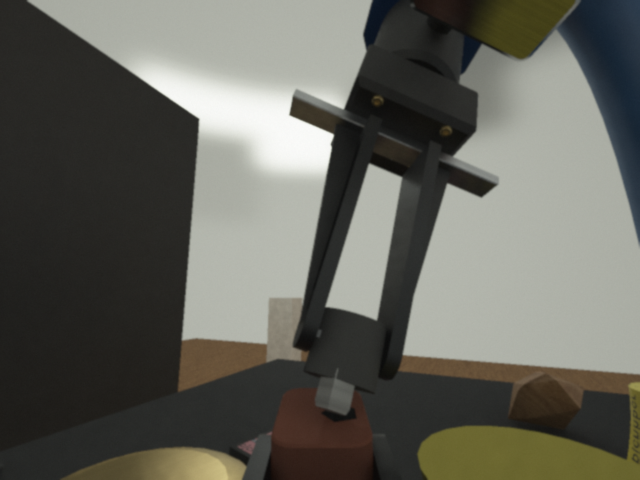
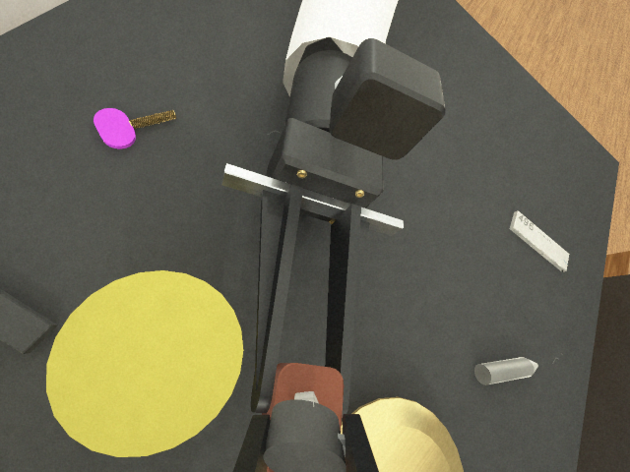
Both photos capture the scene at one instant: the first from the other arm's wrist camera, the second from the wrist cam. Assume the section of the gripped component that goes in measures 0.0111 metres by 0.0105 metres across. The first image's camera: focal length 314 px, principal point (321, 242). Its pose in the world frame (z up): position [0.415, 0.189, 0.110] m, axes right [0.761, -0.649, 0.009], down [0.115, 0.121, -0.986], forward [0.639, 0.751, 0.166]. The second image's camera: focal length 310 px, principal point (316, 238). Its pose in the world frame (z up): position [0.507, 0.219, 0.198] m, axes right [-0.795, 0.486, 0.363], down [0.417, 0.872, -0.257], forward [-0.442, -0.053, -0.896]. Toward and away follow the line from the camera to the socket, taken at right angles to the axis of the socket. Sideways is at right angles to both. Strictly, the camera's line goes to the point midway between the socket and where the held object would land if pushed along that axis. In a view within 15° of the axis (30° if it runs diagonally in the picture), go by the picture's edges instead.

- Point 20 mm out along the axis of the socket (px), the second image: (315, 423)
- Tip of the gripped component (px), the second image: (305, 402)
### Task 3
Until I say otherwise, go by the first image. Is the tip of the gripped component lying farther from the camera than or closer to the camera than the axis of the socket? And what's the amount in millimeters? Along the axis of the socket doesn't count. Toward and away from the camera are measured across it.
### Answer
4.5 mm closer
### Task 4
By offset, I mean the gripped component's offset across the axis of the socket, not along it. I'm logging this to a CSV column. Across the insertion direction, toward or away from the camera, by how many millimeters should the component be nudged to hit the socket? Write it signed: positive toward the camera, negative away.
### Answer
-4.5
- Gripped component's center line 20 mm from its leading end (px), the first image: (347, 346)
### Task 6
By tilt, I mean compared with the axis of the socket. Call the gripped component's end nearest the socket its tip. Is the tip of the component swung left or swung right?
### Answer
It's swung left.
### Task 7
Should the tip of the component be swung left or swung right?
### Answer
It should be swung right.
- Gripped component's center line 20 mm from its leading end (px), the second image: (305, 438)
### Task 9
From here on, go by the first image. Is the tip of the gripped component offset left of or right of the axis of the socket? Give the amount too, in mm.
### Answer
2.5 mm left
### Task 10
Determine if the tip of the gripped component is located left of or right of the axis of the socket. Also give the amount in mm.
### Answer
2.5 mm left
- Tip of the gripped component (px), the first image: (331, 411)
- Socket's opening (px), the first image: (339, 413)
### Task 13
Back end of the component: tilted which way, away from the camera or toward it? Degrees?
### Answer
Away from the camera, 28°
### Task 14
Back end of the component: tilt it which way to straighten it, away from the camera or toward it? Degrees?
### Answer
Toward the camera, 28°
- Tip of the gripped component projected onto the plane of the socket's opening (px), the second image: (303, 401)
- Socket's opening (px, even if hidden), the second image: (295, 414)
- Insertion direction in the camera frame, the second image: [-0.38, 0.34, 0.86]
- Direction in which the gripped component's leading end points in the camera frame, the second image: [-0.03, -0.03, 1.00]
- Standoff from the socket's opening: 2.6 mm
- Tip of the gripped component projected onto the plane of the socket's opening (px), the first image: (331, 419)
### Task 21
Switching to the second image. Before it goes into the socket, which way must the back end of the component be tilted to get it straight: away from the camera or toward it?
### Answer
The back end must be tilted 11° away from the camera.
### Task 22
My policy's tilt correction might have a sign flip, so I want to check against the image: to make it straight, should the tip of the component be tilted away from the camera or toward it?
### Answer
The tip should be tilted toward the camera.
